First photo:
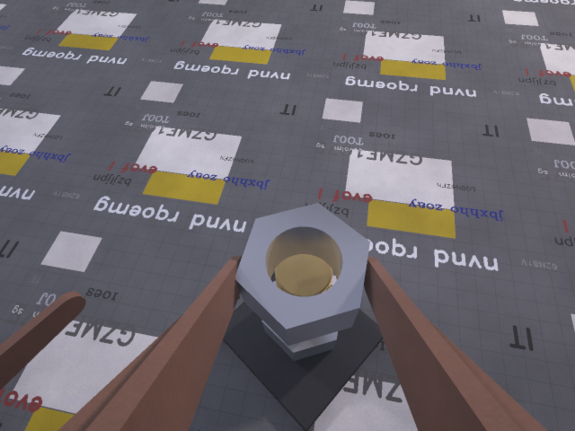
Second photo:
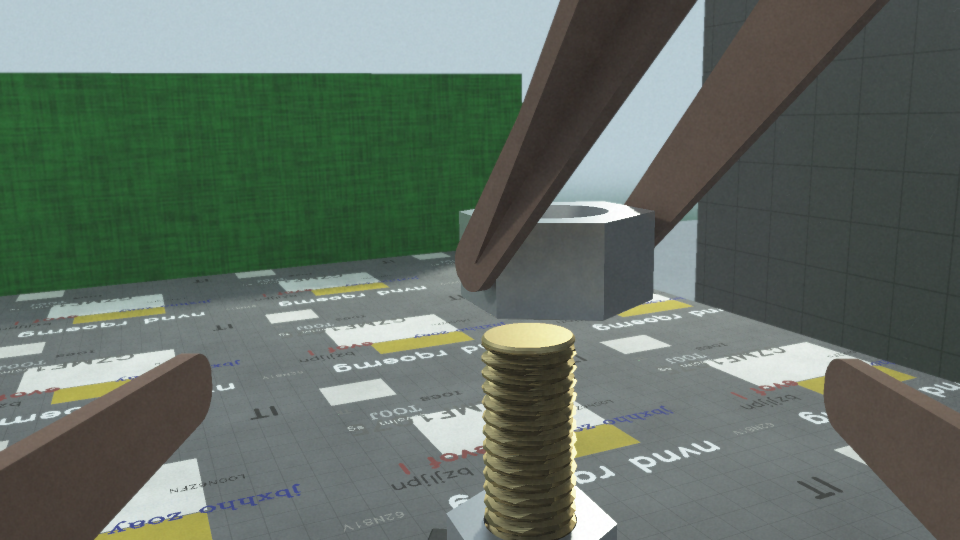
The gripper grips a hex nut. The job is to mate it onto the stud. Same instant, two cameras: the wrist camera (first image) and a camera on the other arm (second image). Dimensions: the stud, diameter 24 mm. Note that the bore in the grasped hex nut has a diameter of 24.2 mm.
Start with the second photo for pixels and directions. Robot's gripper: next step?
Shift the hex nut 7 mm left and 8 mm away from the camera. Then slide it straight on.
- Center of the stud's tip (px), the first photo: [303, 269]
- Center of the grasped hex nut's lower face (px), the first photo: [303, 284]
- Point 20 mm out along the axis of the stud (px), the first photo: [303, 246]
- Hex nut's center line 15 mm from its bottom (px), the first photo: [303, 266]
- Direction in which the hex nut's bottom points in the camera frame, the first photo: [0.04, 0.54, 0.84]
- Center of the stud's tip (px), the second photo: [528, 334]
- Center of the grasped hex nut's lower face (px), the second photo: [555, 298]
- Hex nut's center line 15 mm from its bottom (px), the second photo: [555, 234]
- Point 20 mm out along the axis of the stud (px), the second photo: [527, 254]
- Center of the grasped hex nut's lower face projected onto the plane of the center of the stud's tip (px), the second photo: [555, 344]
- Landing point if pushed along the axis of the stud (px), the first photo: [303, 295]
